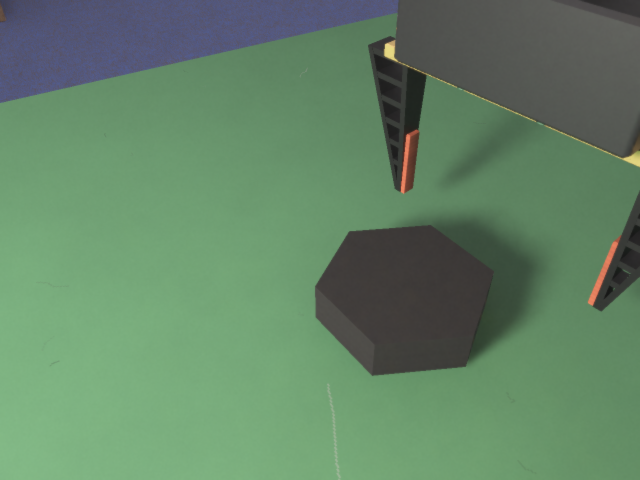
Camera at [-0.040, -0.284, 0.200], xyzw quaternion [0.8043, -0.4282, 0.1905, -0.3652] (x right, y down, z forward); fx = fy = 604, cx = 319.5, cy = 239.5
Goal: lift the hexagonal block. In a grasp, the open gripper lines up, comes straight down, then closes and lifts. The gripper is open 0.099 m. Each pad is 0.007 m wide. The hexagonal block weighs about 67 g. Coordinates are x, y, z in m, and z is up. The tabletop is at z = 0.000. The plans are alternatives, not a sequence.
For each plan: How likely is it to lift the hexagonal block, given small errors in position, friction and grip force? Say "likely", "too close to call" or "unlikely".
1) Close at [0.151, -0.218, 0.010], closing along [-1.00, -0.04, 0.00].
unlikely
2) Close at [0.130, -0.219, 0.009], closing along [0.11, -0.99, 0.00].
likely
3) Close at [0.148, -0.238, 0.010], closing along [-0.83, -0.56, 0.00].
unlikely
